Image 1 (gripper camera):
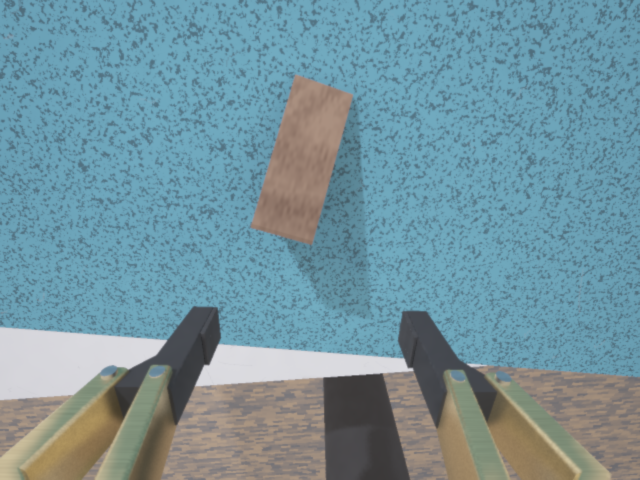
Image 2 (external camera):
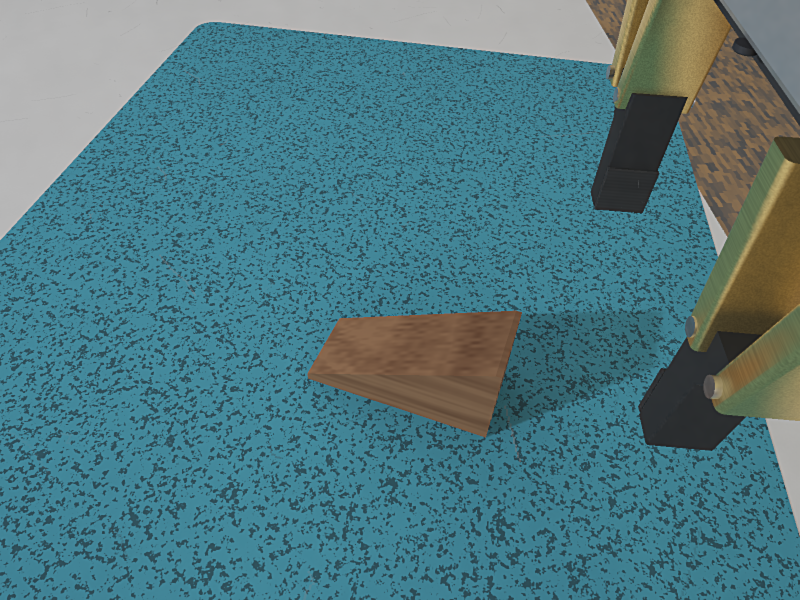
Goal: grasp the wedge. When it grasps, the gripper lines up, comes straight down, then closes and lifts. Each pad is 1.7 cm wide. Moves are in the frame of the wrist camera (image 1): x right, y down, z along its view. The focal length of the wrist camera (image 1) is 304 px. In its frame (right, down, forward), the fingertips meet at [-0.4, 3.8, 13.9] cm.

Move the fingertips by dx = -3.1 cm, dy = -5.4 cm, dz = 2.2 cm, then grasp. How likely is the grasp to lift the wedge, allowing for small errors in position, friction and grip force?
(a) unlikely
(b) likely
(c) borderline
a

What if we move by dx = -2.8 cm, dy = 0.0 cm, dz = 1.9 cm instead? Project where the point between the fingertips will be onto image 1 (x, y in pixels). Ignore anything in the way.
[258, 314]

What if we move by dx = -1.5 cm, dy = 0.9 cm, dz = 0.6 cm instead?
[278, 339]

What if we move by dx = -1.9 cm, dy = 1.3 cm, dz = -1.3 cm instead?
[264, 364]

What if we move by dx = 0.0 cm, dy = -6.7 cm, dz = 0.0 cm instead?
[310, 178]

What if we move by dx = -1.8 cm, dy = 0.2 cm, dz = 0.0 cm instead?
[271, 328]

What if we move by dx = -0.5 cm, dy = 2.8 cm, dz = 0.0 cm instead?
[300, 386]
